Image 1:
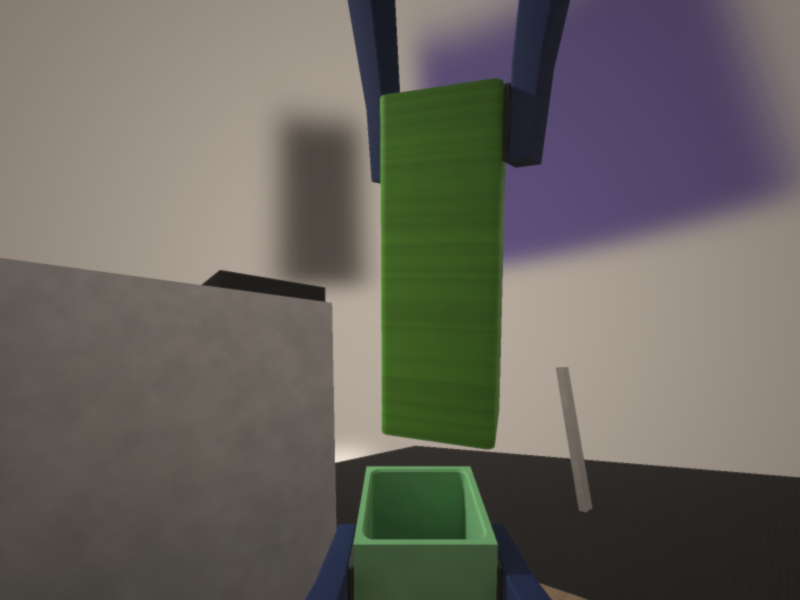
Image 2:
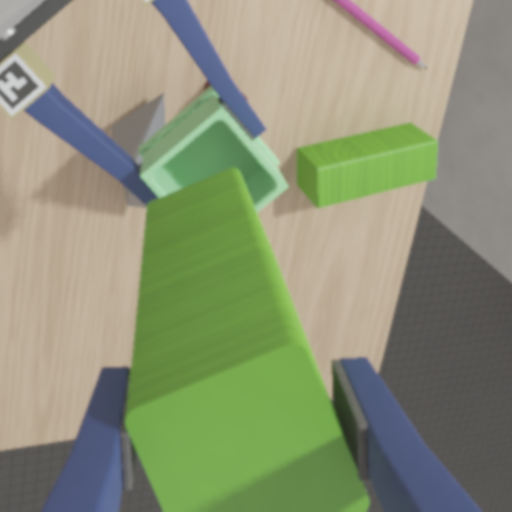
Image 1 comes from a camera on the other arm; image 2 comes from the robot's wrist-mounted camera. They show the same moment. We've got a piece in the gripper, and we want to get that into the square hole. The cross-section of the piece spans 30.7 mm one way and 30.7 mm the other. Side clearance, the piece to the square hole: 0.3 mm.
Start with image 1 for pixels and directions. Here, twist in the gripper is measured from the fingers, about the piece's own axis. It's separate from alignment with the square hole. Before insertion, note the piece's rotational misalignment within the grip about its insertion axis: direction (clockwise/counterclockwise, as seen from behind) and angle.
Counterclockwise, 20.2°
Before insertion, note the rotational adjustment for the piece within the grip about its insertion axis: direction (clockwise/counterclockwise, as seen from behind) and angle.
Clockwise, 20.2°
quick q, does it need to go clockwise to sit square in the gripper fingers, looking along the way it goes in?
yes
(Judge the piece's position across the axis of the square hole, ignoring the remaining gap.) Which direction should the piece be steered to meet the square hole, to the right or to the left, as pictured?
It should be steered to the left.
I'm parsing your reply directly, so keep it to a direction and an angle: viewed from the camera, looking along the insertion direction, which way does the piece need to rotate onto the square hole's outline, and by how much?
counterclockwise 17.6°
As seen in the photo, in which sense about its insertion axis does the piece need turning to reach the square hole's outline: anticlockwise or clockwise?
anticlockwise
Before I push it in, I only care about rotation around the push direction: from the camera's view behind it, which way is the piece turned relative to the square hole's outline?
Clockwise
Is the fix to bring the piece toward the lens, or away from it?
Toward the lens, 4 mm.
